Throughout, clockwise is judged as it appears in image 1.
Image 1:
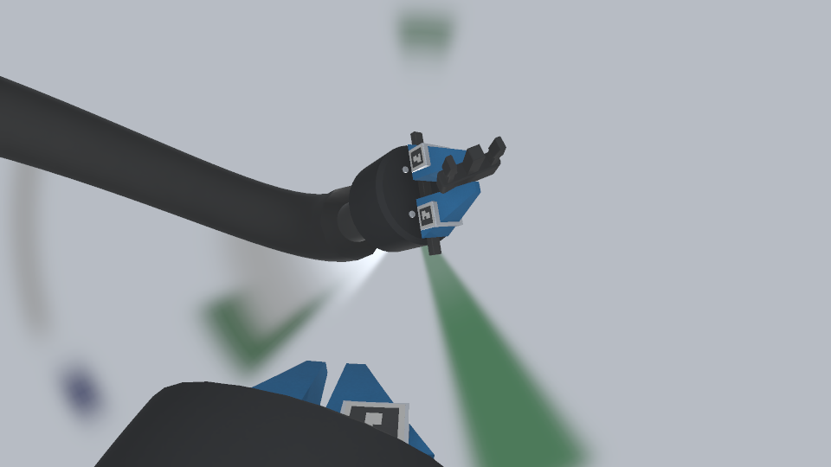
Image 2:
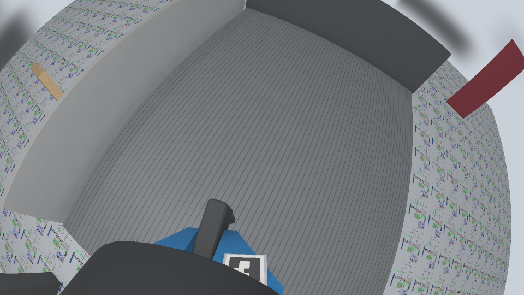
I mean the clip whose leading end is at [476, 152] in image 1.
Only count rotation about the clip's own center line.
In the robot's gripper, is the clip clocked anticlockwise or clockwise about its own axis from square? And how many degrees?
Anticlockwise, 14°
